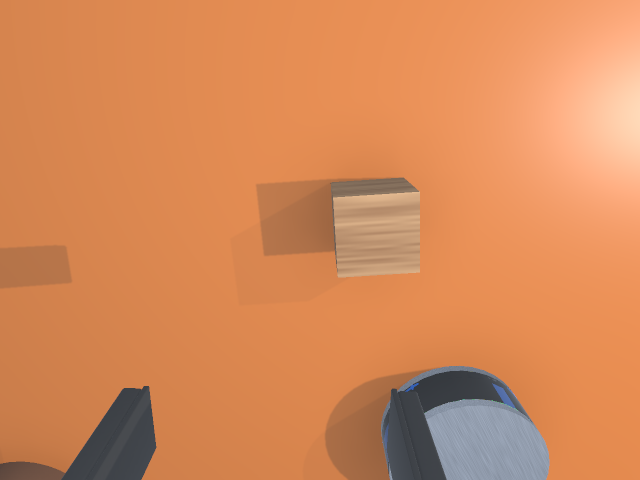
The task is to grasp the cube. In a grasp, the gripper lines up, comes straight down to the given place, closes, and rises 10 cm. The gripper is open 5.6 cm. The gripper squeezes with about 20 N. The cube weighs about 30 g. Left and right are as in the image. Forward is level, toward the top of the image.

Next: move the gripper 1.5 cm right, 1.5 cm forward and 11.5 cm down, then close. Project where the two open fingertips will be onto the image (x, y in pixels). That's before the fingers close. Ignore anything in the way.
(268, 225) and (385, 227)

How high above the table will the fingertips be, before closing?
1.9 cm

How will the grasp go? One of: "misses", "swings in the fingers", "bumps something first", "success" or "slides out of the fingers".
bumps something first

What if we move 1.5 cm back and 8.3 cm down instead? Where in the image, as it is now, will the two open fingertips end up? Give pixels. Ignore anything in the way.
(226, 311) and (357, 313)

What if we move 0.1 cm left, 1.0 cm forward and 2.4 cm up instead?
(96, 462) and (408, 465)

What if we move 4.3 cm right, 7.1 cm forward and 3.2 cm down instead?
(333, 104) and (548, 108)

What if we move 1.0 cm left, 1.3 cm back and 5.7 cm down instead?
(184, 340) and (335, 341)

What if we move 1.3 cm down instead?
(170, 384) and (381, 386)

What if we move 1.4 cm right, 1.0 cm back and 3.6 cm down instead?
(239, 366) and (412, 368)
